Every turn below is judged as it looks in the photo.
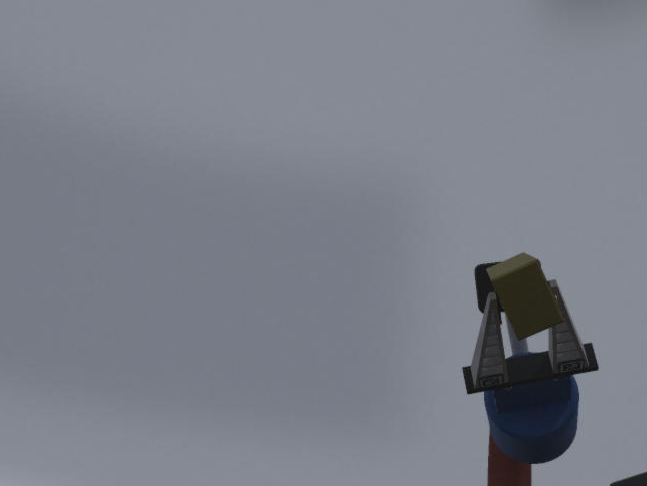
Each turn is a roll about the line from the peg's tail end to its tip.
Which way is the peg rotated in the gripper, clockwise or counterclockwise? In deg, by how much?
Counterclockwise, 13°
